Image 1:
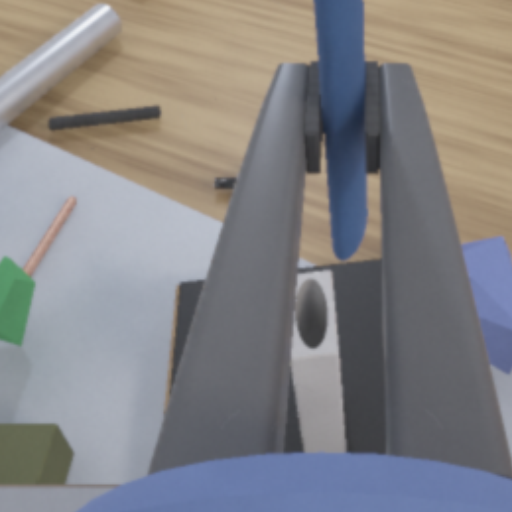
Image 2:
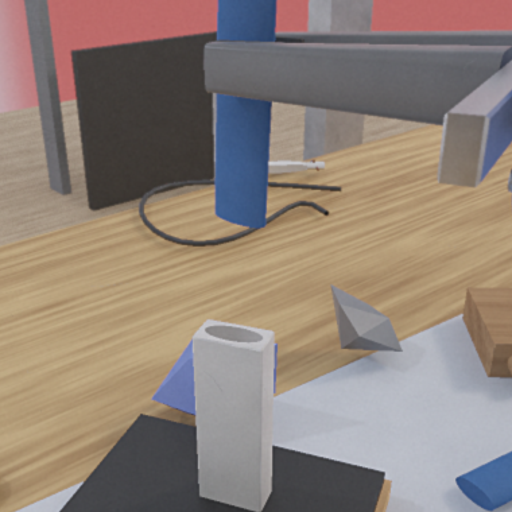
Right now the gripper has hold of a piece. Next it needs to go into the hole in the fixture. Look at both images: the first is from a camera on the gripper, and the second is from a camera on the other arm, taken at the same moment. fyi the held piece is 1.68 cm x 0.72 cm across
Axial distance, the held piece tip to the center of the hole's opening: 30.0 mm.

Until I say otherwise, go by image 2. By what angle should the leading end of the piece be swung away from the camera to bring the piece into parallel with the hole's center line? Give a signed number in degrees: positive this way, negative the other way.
-1
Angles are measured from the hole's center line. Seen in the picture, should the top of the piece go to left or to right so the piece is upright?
left
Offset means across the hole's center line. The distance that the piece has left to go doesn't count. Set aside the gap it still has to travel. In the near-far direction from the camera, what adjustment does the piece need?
Move it nearer the camera.
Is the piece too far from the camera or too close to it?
Too far from the camera, by 10 mm.
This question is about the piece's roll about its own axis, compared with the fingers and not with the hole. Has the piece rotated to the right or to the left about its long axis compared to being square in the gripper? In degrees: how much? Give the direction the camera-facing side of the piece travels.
Left, 11°
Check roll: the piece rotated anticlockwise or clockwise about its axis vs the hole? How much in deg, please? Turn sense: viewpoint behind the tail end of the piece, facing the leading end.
Clockwise, 18°
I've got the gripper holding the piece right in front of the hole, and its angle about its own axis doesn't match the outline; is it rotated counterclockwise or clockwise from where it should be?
It's rotated 18° clockwise from where it should be.
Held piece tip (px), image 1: x=349, y=225
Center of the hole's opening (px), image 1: x=311, y=312
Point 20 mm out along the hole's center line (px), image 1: x=306, y=264
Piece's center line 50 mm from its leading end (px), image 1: x=342, y=63
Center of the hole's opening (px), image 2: x=233, y=333
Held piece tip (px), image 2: x=239, y=219
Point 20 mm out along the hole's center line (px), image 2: x=232, y=268
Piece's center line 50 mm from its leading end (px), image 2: x=246, y=20
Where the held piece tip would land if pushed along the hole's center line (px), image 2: x=240, y=316
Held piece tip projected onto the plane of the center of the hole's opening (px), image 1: x=353, y=299
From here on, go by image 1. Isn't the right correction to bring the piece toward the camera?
Yes
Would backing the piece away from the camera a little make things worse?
Yes
